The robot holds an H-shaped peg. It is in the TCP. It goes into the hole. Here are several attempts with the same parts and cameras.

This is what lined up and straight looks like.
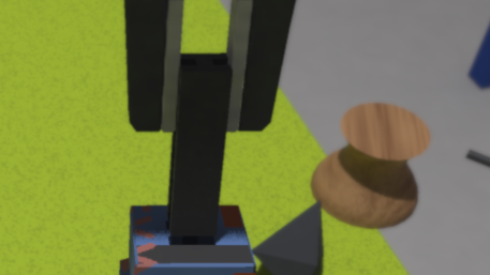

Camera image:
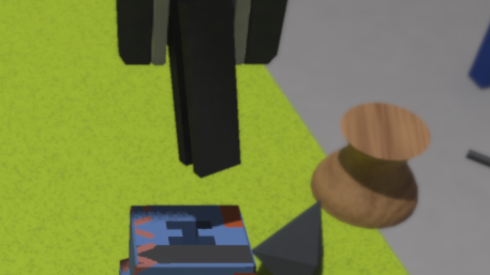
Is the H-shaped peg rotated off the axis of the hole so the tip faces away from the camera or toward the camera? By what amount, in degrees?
Away, 2.0 degrees

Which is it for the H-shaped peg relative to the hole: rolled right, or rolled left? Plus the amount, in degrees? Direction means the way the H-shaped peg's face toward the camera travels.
Right, 22.6 degrees

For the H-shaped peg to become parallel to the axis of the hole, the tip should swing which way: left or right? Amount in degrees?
Left, 8.5 degrees

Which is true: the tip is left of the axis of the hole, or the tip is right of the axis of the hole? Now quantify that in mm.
Right, 2 mm

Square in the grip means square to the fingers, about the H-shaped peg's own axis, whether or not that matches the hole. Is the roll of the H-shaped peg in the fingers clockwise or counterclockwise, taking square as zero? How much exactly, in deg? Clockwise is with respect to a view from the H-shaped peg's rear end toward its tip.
Counterclockwise, 22.7 degrees

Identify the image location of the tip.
[209, 162]

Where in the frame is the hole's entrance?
[190, 232]

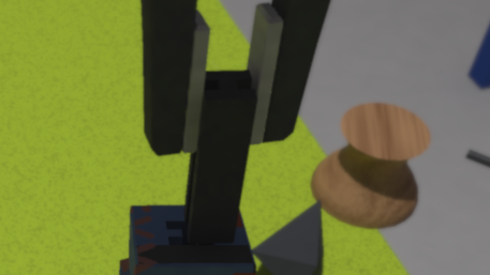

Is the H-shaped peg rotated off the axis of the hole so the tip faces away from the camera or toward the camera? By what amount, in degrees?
Away, 10.7 degrees

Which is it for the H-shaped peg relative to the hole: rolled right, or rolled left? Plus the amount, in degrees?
Right, 1.6 degrees

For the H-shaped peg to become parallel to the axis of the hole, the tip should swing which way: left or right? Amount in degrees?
Right, 1.6 degrees

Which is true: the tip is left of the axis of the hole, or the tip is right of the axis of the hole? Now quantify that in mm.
Right, 3 mm

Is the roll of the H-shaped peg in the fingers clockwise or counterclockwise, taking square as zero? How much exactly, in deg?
Clockwise, 9.7 degrees

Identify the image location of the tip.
[208, 228]

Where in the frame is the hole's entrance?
[190, 232]

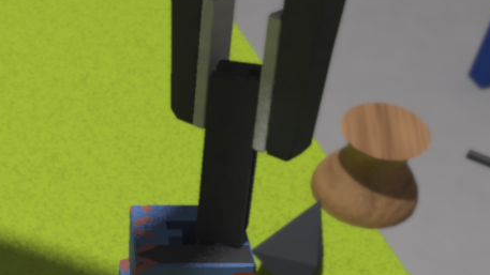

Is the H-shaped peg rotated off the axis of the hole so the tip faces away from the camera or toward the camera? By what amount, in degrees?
0.0 degrees

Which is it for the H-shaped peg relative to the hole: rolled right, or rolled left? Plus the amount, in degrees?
Left, 20.3 degrees

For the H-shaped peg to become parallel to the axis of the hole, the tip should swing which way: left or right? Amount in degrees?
0.0 degrees

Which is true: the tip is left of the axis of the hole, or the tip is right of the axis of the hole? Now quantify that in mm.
Right, 5 mm

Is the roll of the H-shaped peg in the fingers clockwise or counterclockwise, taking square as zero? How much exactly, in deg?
Counterclockwise, 25.4 degrees

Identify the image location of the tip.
[222, 231]

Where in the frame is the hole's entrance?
[190, 232]

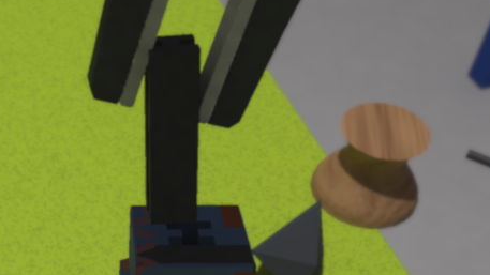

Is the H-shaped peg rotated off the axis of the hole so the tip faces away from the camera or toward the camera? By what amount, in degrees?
Toward, 2.8 degrees

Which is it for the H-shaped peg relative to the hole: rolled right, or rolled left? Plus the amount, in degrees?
Right, 3.0 degrees

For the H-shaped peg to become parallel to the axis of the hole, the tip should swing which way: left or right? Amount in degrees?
Left, 3.1 degrees

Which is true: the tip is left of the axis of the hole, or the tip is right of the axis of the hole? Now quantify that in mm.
Left, 3 mm

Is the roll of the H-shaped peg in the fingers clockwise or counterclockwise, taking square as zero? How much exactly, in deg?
Clockwise, 3.5 degrees

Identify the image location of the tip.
[170, 212]

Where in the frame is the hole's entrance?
[190, 232]

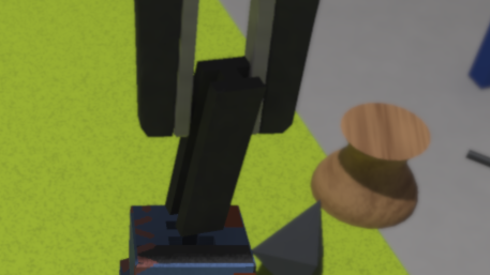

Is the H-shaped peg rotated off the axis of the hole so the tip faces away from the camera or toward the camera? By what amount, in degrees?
Away, 12.8 degrees

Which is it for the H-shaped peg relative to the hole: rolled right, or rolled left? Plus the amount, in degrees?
Right, 17.4 degrees

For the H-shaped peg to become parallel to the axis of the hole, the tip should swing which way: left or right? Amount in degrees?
Right, 7.2 degrees

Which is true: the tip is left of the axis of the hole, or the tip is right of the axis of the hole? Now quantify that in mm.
0 mm

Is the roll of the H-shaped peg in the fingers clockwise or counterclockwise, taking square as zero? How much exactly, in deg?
Counterclockwise, 13.7 degrees

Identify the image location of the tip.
[193, 217]

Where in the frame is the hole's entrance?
[190, 232]

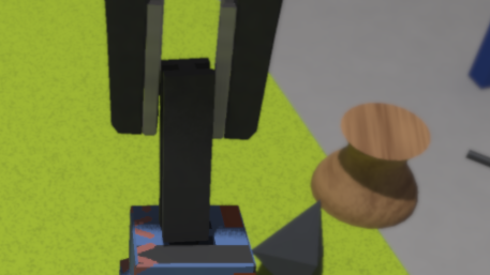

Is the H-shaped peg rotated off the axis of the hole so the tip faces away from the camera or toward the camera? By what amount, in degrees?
Toward, 1.6 degrees

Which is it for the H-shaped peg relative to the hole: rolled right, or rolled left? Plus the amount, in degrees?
Right, 1.2 degrees

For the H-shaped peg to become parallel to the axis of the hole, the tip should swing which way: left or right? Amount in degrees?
Left, 2.6 degrees

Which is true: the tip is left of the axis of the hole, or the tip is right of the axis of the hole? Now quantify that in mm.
Left, 1 mm

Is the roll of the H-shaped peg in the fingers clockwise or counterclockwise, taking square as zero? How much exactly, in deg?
Counterclockwise, 8.2 degrees

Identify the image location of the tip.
[183, 230]

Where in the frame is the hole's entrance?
[190, 232]
